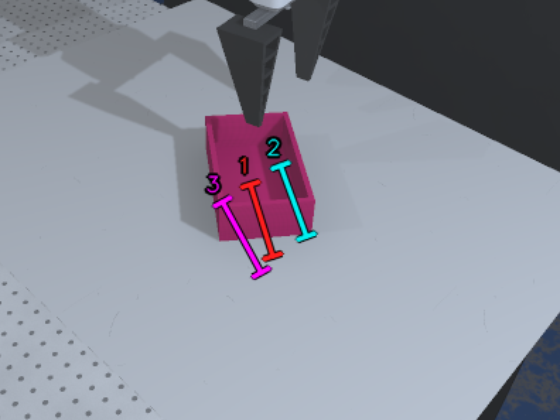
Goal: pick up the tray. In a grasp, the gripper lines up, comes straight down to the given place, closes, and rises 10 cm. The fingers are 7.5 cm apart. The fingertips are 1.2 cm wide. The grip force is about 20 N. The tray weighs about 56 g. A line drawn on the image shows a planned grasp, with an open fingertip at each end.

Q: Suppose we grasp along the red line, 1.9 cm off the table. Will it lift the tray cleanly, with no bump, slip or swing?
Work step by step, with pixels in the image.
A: Open fingertips: (250, 184) and (272, 256)
Way in: clear.
The fingers overlap it by 1.4 cm from their tips.
Width at the pads: 0.4 cm
Once gripped, the pads press on it head-on.
Weight: about 56 g
Center of mass: (255, 176), 5.4 cm horizontally from the middle of where it's gripped
The pads can hold that.
Answer: Yes.
